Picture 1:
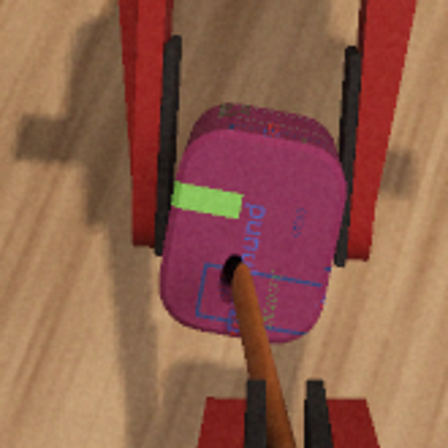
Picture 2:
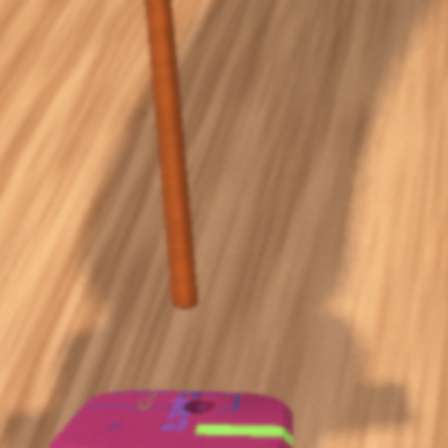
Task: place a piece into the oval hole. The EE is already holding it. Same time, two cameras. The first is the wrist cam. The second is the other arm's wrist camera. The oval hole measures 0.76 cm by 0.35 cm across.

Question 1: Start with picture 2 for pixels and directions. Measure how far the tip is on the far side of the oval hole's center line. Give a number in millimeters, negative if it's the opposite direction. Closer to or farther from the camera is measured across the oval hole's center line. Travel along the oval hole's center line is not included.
-2
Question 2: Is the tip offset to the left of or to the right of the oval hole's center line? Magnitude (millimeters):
2 mm left
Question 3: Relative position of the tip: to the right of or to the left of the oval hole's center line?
Left
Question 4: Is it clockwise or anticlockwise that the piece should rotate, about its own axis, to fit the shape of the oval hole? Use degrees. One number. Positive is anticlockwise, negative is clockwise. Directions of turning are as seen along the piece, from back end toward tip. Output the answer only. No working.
-10
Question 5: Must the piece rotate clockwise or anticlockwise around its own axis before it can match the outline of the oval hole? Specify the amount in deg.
10° clockwise
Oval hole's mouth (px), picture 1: (231, 279)
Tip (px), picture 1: (242, 287)
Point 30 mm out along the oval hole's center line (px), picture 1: (224, 345)
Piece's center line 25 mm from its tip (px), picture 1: (256, 349)
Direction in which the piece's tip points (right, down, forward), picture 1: [-0.08, -0.22, 0.97]
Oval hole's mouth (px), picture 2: (199, 405)
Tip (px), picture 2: (185, 305)
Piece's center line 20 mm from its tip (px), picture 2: (168, 120)
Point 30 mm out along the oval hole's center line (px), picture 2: (200, 134)
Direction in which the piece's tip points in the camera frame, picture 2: [0.09, 0.98, 0.15]
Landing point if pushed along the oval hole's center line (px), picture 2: (185, 410)
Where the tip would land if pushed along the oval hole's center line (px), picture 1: (244, 265)
